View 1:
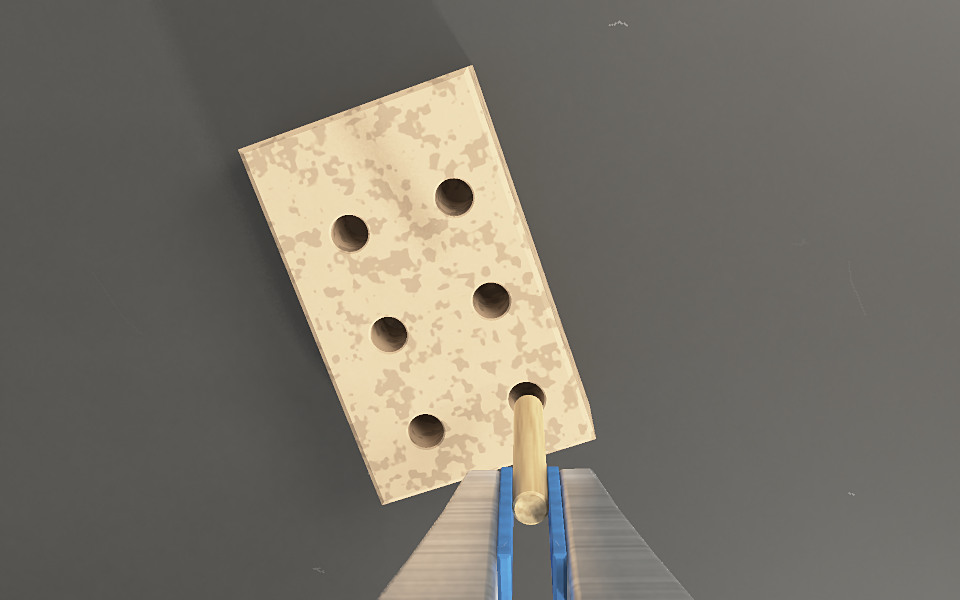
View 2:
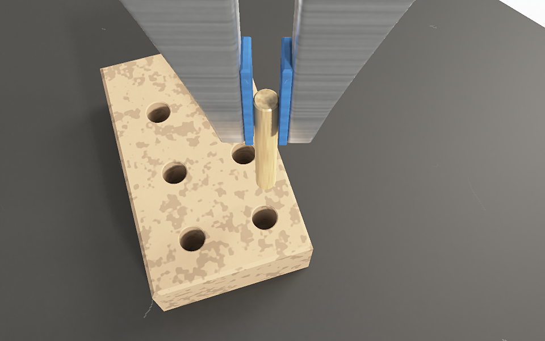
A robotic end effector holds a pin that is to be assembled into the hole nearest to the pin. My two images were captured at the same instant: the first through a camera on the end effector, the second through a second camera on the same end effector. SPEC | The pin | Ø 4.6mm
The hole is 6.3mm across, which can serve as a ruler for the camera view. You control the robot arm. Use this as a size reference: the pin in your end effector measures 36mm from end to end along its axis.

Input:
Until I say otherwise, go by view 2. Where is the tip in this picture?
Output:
(265, 180)
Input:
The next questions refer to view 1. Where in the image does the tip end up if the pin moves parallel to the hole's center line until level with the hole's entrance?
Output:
(527, 378)
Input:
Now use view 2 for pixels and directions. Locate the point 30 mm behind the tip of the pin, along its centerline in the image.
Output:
(266, 115)
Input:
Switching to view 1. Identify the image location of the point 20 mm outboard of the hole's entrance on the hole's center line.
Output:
(527, 444)
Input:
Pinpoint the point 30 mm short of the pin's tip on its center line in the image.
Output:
(530, 489)
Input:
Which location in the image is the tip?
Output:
(528, 407)
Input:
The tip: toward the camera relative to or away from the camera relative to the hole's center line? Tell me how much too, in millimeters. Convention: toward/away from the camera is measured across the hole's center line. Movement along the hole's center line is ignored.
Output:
toward, 4 mm
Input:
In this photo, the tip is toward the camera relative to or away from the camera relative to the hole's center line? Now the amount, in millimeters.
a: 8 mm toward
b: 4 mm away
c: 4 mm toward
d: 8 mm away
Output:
c
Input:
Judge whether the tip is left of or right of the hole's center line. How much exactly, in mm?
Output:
0 mm
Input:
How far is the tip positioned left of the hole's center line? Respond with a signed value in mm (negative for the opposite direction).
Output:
0
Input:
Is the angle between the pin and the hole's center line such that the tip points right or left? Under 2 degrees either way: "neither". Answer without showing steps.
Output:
neither
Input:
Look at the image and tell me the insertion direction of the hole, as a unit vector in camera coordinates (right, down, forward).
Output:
[0.04, -0.25, 0.97]
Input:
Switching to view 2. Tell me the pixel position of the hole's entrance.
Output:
(264, 217)
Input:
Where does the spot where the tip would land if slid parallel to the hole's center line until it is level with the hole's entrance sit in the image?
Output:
(265, 202)
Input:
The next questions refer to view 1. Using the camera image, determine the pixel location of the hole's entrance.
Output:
(526, 399)
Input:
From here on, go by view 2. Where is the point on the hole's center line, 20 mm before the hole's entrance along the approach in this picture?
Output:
(264, 186)
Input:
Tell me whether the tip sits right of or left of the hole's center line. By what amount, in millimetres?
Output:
0 mm
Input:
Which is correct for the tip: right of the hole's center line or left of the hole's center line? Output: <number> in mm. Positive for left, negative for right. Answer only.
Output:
0
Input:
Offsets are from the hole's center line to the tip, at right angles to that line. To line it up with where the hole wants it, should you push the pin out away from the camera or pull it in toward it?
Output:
Pull in
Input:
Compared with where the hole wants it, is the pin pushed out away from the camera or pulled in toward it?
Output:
Pushed out
